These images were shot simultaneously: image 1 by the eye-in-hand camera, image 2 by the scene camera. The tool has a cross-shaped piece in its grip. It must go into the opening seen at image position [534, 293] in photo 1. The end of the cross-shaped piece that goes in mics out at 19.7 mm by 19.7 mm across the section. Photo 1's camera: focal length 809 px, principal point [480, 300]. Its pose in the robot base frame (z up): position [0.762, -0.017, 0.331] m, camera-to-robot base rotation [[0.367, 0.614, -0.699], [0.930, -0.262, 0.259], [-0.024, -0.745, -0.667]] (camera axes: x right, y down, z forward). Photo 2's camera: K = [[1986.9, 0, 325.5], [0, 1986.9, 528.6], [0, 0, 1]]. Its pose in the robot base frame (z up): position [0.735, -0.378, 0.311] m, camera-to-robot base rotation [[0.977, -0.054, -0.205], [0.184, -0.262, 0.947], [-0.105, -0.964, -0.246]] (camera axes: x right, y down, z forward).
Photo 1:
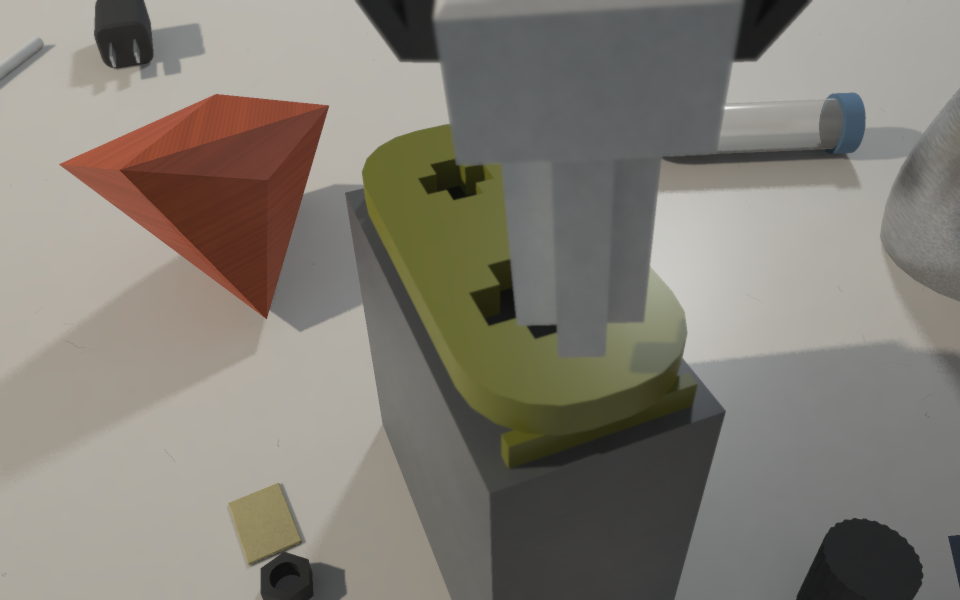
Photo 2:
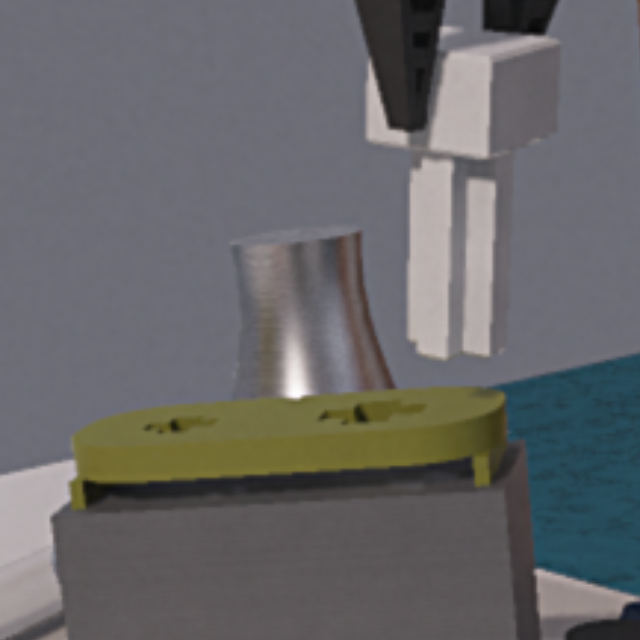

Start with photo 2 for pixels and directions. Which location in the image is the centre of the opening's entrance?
[372, 411]

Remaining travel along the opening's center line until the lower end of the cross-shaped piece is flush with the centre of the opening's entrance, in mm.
13 mm

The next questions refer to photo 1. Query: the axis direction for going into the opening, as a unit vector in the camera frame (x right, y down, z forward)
[0.02, 0.74, 0.67]

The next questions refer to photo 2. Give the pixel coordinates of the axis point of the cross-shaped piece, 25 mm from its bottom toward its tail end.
[460, 231]

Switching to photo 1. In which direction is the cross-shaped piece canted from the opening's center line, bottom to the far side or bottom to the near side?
far side

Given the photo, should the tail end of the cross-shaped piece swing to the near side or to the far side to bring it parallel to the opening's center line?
far side

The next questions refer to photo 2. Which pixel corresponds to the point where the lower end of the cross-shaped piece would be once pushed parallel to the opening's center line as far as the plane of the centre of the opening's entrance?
[461, 406]

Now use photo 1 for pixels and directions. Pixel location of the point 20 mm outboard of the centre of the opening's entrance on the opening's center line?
[536, 205]

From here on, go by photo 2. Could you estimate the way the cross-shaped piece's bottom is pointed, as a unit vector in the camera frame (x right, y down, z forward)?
[0.00, 0.92, 0.39]

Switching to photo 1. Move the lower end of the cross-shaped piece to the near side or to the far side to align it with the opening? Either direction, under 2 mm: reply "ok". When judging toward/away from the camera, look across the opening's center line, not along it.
far side

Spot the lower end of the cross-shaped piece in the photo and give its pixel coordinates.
[579, 310]

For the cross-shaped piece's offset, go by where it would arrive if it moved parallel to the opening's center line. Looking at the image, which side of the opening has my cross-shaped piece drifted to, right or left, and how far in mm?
Right, 8 mm

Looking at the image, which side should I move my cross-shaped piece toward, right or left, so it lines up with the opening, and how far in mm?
Left, 8 mm

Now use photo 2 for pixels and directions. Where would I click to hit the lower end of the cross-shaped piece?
[456, 348]

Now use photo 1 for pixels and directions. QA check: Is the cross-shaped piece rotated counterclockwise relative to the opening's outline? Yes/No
No

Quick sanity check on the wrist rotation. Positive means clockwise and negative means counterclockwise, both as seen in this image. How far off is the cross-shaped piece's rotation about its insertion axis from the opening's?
24°

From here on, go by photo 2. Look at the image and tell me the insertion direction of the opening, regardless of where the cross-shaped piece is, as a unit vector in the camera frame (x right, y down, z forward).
[0.10, 0.96, 0.25]

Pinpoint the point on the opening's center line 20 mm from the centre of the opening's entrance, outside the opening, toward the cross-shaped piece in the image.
[363, 318]

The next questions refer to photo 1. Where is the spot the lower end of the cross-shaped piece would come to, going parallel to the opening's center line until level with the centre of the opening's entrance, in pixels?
[574, 363]

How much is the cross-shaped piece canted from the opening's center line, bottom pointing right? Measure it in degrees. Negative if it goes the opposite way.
3

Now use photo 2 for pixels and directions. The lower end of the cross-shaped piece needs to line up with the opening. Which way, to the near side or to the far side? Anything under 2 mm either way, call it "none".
far side

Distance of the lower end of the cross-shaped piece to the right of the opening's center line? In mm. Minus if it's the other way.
19

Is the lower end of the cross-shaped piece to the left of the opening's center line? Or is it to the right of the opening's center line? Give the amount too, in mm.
right, 19 mm
